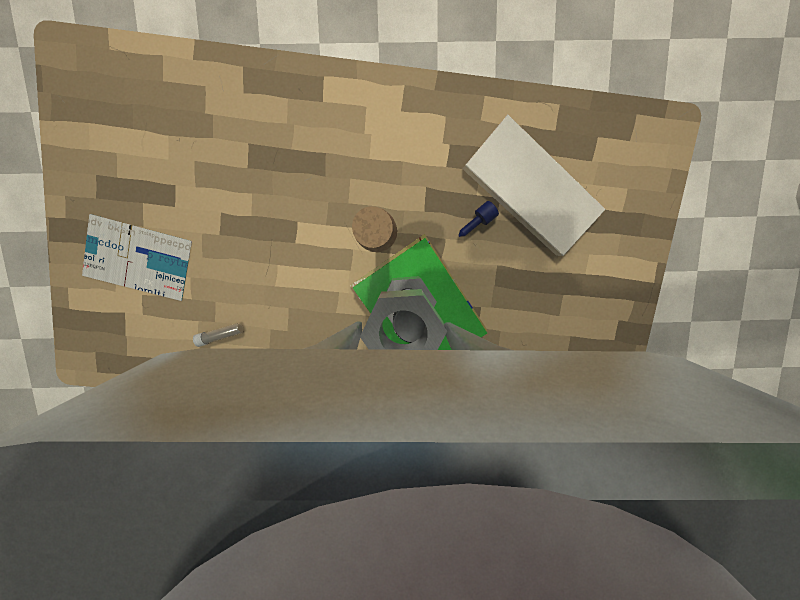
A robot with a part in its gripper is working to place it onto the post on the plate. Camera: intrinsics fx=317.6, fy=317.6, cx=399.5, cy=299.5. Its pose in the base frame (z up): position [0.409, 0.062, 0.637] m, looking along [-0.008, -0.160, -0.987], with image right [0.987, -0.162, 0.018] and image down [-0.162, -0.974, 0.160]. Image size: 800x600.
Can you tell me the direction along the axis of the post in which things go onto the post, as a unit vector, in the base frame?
[0.00, 0.00, -1.00]
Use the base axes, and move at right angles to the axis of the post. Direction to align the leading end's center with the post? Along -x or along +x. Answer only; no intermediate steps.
+x
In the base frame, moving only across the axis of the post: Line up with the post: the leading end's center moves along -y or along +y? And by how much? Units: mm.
1.4 mm -y
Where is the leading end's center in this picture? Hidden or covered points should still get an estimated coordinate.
(403, 323)
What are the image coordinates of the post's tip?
(413, 324)
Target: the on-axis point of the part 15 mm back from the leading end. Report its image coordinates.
(403, 331)
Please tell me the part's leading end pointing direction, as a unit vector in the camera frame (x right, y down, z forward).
[0.02, -0.19, 0.98]
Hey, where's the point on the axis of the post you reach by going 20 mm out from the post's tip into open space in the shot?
(415, 333)
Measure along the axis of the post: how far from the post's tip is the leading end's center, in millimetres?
Unclear from nearly end-on: roughly 0 to 12 mm. A look from the side would help.
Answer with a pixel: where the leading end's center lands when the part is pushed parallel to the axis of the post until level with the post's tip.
(403, 323)
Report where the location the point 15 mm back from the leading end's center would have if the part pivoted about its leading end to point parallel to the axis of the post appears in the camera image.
(404, 330)
